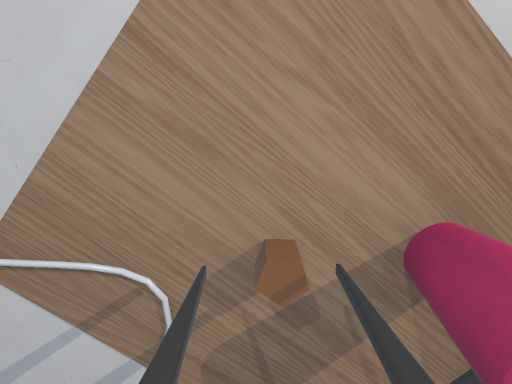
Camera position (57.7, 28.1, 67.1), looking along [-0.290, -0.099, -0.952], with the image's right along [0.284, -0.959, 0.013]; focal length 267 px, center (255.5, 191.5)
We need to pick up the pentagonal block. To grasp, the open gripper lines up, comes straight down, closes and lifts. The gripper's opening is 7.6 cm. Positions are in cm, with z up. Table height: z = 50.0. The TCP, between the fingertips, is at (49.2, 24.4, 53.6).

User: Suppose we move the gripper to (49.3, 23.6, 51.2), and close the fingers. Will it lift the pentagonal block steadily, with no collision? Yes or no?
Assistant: Yes

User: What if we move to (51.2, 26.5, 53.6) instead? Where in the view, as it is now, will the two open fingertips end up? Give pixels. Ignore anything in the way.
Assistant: (179, 232) and (314, 230)

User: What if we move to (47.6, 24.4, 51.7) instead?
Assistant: (205, 274) and (318, 272)

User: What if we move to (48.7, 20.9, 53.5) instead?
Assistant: (262, 290) and (386, 288)

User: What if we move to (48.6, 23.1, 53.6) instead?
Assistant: (225, 283) and (352, 281)
